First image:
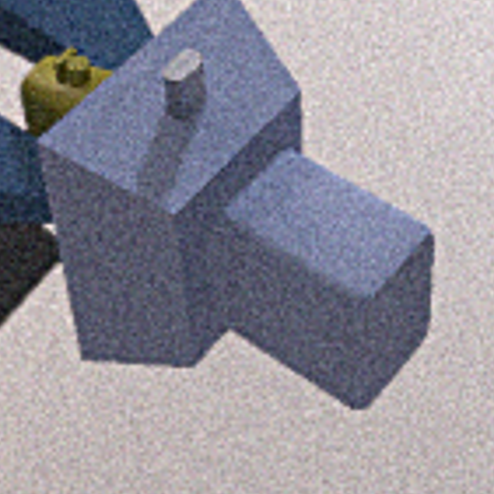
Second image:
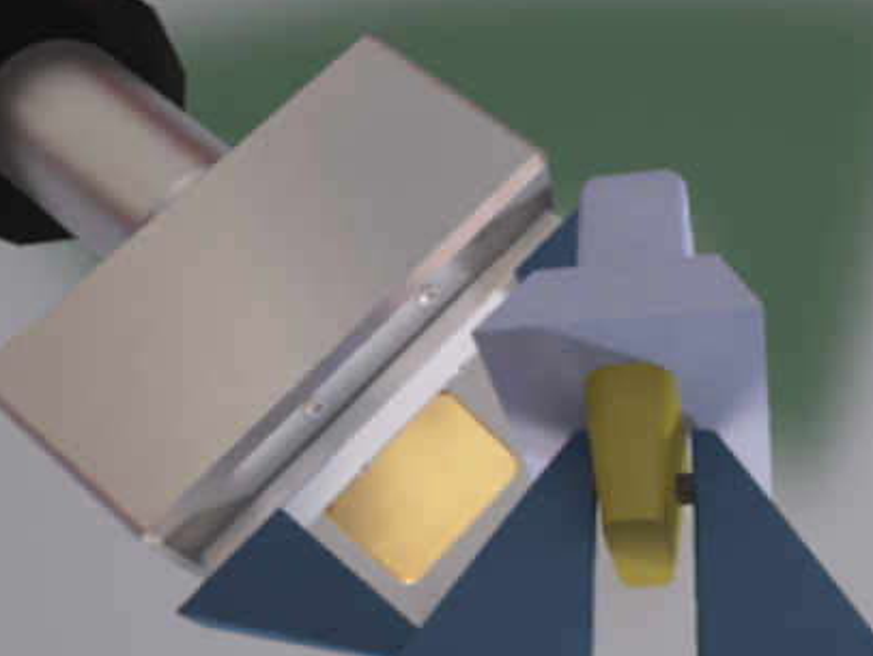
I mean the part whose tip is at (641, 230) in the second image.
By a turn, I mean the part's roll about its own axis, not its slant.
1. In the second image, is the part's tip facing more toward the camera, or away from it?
away
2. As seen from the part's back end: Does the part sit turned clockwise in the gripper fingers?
no
